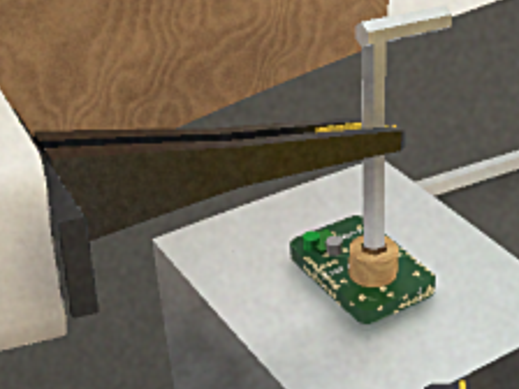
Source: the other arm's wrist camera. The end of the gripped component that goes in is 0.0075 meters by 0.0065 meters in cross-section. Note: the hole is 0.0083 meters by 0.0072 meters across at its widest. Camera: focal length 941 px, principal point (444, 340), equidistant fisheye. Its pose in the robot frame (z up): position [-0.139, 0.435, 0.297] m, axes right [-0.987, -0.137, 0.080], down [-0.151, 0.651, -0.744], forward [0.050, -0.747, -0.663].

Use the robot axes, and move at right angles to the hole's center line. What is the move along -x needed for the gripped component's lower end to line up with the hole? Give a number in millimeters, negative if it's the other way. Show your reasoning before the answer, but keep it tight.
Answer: Move right ≈ 0.0 mm, along [-0.99, -0.17, 0.00]
Move to the far side ≈ 0.1 mm, along [0.17, -0.99, 0.00]
x: 0.0 × -0.99 + 0.1 × 0.17 = 0.0 mm
Answer: 0.0
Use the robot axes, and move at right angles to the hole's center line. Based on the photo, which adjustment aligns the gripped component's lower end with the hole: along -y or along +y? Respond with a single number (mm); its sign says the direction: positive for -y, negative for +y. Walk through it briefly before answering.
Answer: Move right ≈ 0.0 mm, along [-0.99, -0.17, 0.00]
Move to the far side ≈ 0.1 mm, along [0.17, -0.99, 0.00]
y: 0.0 × -0.17 + 0.1 × -0.99 = -0.1 mm
Answer: +0.1
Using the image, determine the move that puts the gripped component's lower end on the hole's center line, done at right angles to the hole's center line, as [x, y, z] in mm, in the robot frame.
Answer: [0.0, -0.1, 0.0]
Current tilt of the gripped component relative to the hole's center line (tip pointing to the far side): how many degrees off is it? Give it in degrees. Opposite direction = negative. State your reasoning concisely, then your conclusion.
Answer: If it were straight, the gripped component would be seen about 54° from end-on
It's seen about 57° from end-on
Its top leans 57 - 54 = 3° to the far side, so its tip points to the near side
Answer: -3
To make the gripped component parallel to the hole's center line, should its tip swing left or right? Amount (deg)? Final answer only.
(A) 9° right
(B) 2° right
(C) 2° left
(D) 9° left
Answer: C
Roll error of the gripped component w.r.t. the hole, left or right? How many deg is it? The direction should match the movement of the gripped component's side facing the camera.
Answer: Can't tell exactly from this view: somewhere between 13° left and 26° right. A closer look or another angle would help.
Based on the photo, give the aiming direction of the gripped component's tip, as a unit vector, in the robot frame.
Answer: [-0.05, 0.04, -1.00]
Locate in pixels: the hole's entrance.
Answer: (373, 247)
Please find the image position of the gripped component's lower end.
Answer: (374, 244)
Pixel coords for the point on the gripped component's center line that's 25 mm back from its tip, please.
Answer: (373, 174)
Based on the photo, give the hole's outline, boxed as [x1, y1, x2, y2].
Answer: [361, 240, 385, 254]
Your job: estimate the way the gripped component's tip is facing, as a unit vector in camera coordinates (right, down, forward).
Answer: [-0.04, 0.78, 0.63]
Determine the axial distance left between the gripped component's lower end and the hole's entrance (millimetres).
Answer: 1.4
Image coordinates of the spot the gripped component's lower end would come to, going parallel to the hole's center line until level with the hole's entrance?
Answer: (373, 247)
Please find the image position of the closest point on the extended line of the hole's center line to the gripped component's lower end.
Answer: (373, 243)
